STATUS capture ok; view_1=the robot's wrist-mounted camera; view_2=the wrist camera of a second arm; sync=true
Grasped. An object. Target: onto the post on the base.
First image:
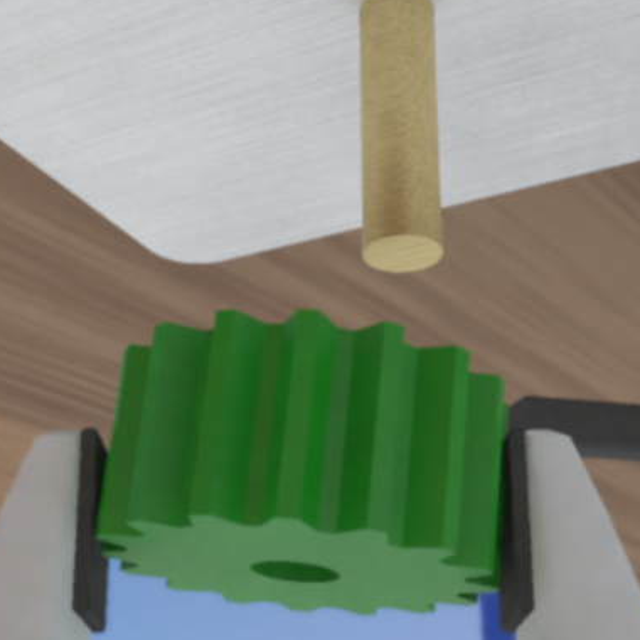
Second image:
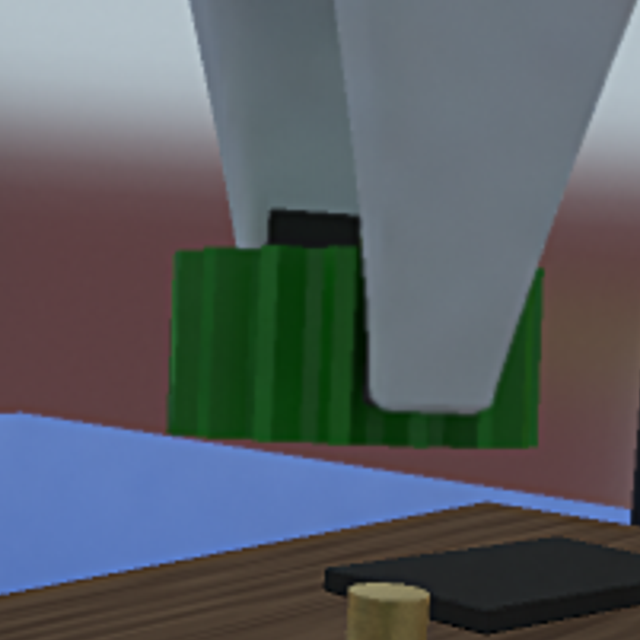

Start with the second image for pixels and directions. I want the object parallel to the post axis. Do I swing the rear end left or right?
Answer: Right

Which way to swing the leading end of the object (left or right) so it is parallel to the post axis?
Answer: Left

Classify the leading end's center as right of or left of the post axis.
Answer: Left

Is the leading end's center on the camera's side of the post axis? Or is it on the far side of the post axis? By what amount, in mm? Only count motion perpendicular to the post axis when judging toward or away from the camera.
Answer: 7.6 mm to the far side

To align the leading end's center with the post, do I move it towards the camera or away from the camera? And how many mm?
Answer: 7.6 mm towards

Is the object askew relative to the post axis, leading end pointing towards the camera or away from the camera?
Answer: Towards

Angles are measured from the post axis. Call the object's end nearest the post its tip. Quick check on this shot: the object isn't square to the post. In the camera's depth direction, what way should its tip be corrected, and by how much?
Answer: Away from the camera, 6°
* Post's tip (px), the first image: [402, 254]
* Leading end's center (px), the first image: [314, 391]
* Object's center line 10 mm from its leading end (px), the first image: [303, 489]
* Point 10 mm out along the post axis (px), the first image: [404, 348]
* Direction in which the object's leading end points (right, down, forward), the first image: [0.10, -0.95, 0.29]
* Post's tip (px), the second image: [389, 591]
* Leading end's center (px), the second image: [351, 440]
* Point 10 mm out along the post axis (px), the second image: [396, 490]
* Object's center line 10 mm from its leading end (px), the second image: [355, 341]
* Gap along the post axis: 13.6 mm
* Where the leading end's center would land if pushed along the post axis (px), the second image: [342, 572]
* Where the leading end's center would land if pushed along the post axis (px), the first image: [313, 263]
